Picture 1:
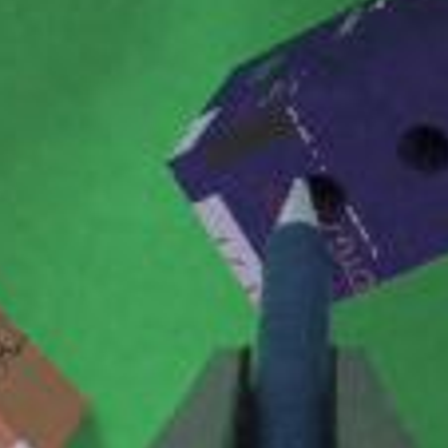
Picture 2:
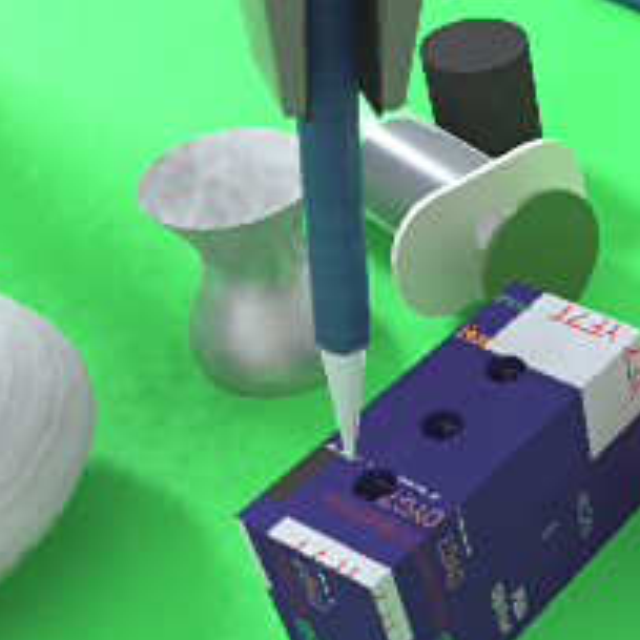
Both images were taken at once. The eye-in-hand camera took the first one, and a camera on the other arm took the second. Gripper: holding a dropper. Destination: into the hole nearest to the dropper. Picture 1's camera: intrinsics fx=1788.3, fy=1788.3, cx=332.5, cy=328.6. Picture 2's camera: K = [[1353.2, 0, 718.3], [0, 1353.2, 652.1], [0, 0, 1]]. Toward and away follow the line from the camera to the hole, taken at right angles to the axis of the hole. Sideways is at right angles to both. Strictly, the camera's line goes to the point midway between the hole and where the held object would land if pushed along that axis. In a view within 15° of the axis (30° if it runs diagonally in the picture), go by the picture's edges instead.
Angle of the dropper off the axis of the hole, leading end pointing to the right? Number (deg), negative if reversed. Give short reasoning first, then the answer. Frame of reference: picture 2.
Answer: Leading end at [350, 456]
50 mm back along its center line: [327, 103]
If it were straight, that would be at [238, 123]
The difference has a component of 91.1 px to the right
At about 9.1 px/mm, that's 91.1 / 9.1 = 10.0 mm
Its back end leans asin(10.0 / 50) = 12° that way, so its leading end points to the left
So: -12
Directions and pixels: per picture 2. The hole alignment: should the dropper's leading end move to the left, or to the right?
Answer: Right
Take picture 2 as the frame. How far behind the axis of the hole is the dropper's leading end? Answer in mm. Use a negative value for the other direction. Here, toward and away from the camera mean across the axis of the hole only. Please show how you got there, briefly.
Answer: Picture 2: leading end at [350, 456], hole at [374, 484]
Picture 1: leading end at [300, 182], hole at [319, 199]
Let g be the gap along the axis, d the offset away from picture 2's camera, and s the offset to the right in picture 2
s ≈ -2.0 mm
In picture 2 it looks 4.5 mm out along the axis: 0.75 g + 0.67 d = 4.5
In picture 1 it looks -0.7 mm out along the axis: 0.45 g - 0.84 d - 0.31 s = -0.7
Solving: g = 3.1 mm, d = 3.2 mm
So: +3.2
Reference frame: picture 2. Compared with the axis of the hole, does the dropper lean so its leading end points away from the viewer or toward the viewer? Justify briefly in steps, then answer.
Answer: If it were straight, the dropper would be seen about 50° from end-on
It's seen about 53° from end-on
Its back end leans 53 - 50 = 3° away from the viewer, so its leading end points toward the viewer
So: Toward
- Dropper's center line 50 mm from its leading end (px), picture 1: [291, 388]
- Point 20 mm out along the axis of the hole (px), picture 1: [281, 272]
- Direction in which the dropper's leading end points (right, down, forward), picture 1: [0.00, -0.45, 0.89]
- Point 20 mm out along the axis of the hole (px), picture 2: [338, 372]
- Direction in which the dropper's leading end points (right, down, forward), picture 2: [-0.14, 0.70, 0.70]
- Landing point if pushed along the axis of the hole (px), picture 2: [356, 473]
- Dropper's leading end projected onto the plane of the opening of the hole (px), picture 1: [305, 172]
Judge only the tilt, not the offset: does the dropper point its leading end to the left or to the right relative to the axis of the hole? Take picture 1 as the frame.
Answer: Left
